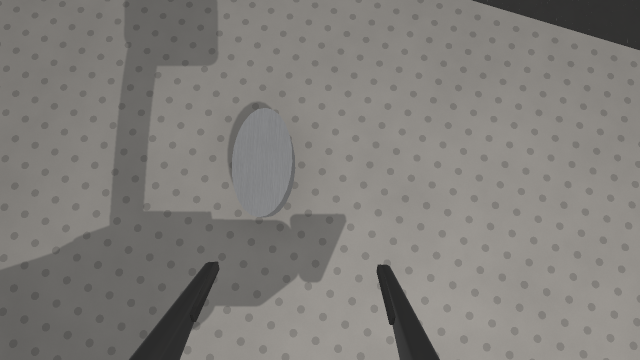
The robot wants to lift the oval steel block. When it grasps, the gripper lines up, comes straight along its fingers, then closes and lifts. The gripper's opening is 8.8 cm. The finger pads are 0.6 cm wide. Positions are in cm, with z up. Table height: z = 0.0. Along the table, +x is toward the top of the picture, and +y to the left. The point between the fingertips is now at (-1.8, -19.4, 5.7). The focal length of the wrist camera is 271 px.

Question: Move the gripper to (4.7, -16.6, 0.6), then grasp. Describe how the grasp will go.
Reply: It's held firmly, and lifts cleanly.

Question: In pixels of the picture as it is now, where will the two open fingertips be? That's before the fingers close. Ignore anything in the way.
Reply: (210, 168) and (323, 170)

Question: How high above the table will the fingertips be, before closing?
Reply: 0.6 cm

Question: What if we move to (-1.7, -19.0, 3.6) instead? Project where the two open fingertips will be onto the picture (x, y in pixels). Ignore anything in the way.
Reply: (224, 257) and (362, 260)

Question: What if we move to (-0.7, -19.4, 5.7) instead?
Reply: (220, 246) and (376, 248)

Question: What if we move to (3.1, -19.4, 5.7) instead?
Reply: (223, 178) and (374, 180)

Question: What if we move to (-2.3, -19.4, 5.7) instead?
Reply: (218, 274) and (377, 276)

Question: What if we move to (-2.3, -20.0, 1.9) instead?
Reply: (247, 263) and (373, 266)

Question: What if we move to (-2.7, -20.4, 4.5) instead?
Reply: (243, 278) and (390, 280)
